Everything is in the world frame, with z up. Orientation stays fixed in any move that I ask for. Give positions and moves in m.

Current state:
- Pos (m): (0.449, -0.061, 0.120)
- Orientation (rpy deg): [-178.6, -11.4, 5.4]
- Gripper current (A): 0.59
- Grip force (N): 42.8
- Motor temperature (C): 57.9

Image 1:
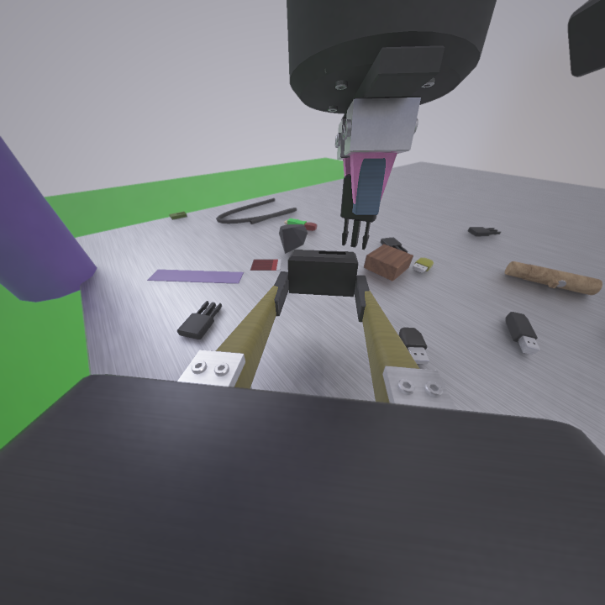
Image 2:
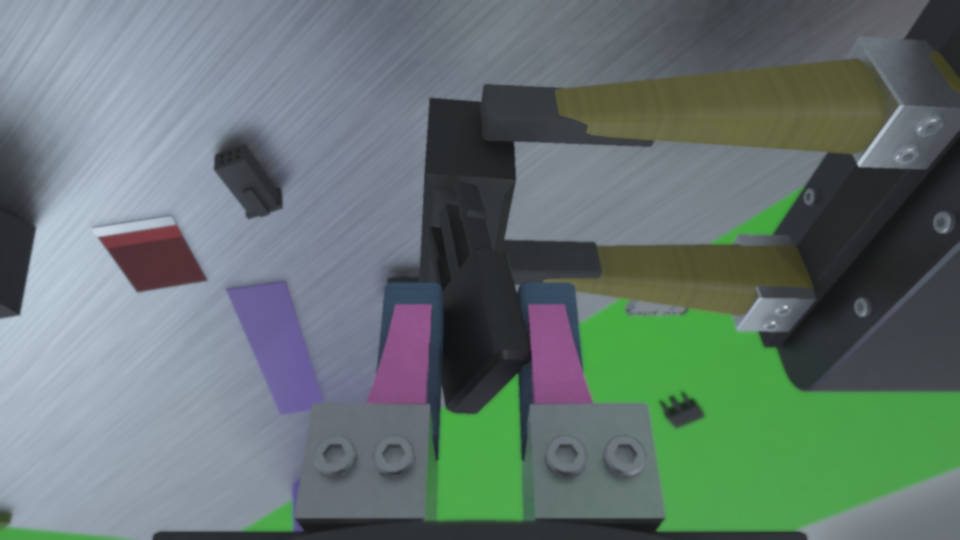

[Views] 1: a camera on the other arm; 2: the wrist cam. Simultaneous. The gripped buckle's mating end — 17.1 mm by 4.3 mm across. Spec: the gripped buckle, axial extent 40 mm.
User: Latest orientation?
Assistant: [-178.6, -11.4, 5.4]
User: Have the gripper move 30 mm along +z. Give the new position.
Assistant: (0.449, -0.061, 0.150)
